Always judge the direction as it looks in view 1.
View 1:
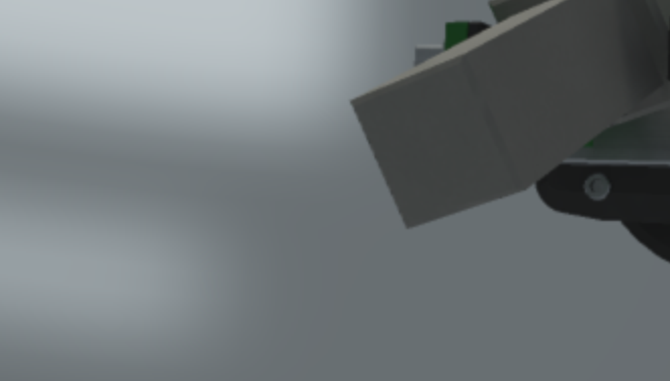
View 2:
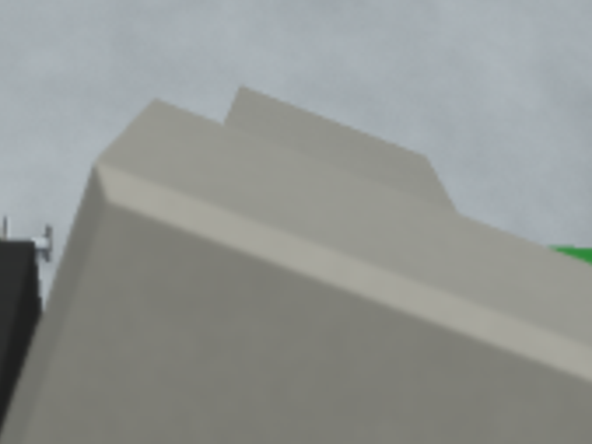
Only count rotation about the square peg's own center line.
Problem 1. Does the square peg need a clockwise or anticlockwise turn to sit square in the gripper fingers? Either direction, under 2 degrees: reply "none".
clockwise
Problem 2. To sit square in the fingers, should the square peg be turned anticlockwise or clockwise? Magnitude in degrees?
19.4 degrees clockwise
